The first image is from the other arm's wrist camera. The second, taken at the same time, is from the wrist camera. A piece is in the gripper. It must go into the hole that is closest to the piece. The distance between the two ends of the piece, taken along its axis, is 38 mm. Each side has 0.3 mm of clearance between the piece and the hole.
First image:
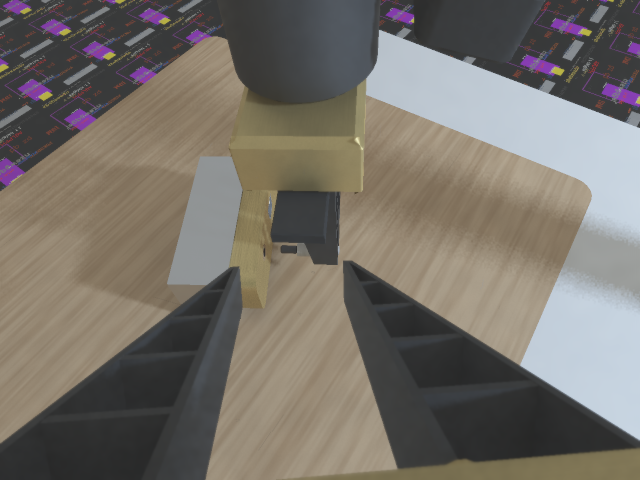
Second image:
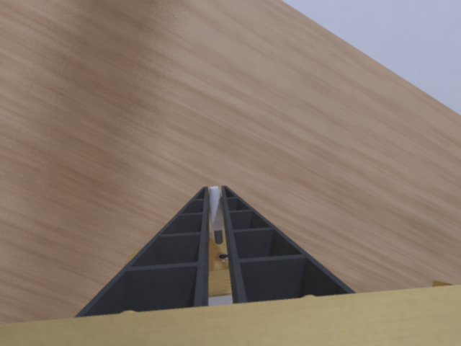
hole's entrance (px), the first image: (264,252)
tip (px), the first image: (280,249)
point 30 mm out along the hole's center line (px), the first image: (309,253)
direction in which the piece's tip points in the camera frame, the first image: [-1.00, -0.02, 0.04]
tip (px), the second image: (219,243)
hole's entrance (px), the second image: (223,256)
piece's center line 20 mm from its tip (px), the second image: (216,214)
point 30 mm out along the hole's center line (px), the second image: (219,215)
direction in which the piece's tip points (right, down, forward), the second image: [0.08, 0.98, 0.20]
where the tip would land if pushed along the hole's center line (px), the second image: (220,257)
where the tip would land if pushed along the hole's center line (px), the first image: (264,249)
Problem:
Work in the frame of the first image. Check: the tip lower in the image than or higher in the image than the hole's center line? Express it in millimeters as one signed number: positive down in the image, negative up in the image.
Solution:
-2
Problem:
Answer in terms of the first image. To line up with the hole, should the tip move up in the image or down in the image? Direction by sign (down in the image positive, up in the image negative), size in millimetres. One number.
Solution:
+2
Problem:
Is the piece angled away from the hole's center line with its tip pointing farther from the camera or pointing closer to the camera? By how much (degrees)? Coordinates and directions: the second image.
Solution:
1° closer
